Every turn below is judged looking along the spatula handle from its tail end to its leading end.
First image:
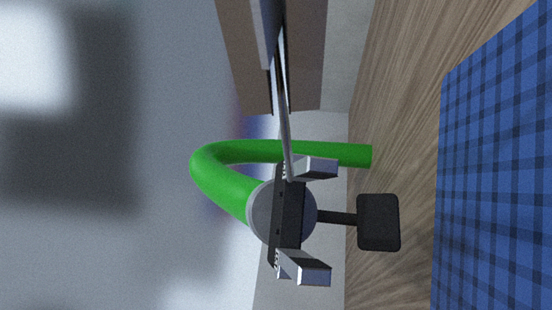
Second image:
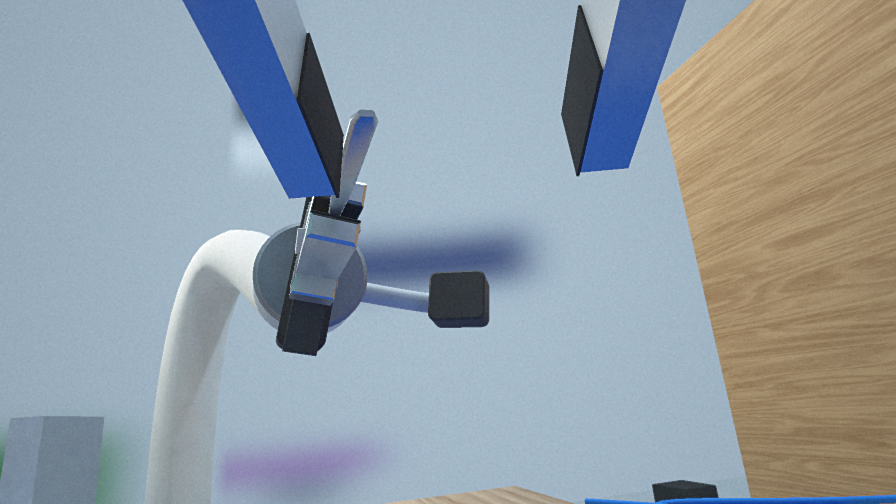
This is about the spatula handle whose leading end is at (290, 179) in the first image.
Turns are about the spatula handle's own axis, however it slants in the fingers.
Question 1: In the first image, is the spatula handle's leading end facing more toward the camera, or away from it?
away
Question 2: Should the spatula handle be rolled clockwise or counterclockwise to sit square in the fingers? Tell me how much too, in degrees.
15 deg counterclockwise
